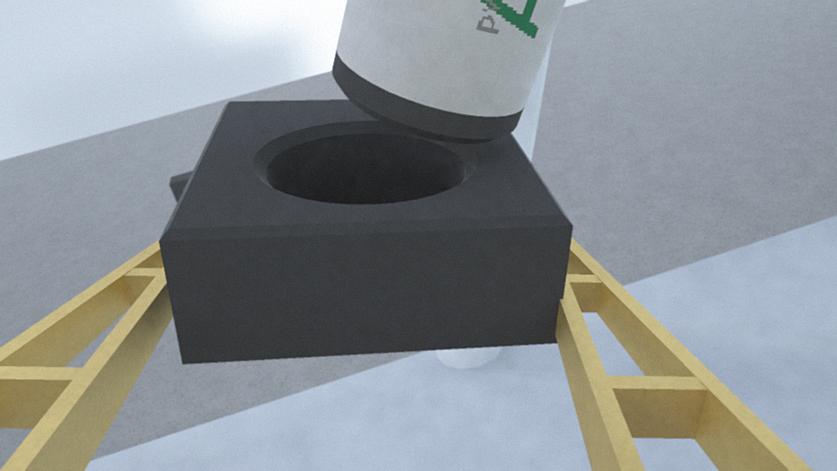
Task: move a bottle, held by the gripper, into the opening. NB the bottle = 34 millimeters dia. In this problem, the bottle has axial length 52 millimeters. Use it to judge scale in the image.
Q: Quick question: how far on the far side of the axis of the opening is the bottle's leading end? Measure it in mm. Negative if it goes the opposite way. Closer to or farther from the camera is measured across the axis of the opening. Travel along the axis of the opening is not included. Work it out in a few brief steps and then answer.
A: Leading end at (423, 102), opening at (366, 156)
Gap along the axis ≈ 8.5 mm
Pushed straight in, it lands at (422, 147)
Its miss has a component of 8.9 px away from the camera
Scale that way ≈ 2.01 px/mm
Offset = 8.9 / 2.01 = 4.4 mm
Answer: 4.4
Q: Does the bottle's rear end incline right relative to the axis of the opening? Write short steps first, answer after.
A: Leading end at (423, 102)
10 mm back along its center line: (439, 49)
If it were straight, that would be at (424, 45)
The difference has a component of 15.0 px right
At about 5.85 px/mm, that's 15.0 / 5.85 = 2.6 mm
Its rear end leans asin(2.6 / 10) = 15° that way, so its leading end points left
Answer: Yes
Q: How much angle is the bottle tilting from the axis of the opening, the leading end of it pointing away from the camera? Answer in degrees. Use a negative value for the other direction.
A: 5
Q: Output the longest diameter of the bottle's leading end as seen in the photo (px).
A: 169 px
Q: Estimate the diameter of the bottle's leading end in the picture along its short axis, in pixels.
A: 60 px
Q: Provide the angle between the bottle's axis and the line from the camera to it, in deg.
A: 70°
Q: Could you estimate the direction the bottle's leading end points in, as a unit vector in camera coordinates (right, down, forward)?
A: [-0.27, 0.81, 0.51]
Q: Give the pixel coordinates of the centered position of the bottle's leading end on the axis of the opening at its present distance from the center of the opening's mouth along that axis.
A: (365, 110)
